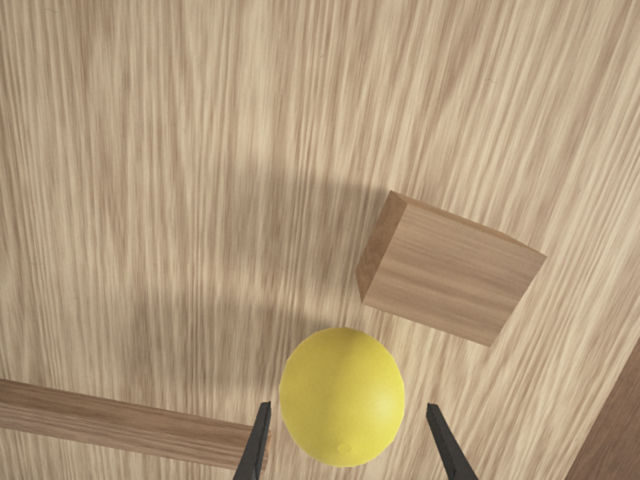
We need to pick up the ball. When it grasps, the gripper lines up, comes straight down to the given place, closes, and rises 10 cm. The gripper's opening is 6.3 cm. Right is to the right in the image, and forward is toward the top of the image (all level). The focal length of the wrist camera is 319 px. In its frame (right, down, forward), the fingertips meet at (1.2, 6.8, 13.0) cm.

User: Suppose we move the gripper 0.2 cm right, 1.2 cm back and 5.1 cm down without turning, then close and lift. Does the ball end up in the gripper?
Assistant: No.

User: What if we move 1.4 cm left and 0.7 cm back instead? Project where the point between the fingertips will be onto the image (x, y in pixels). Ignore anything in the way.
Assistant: (314, 421)
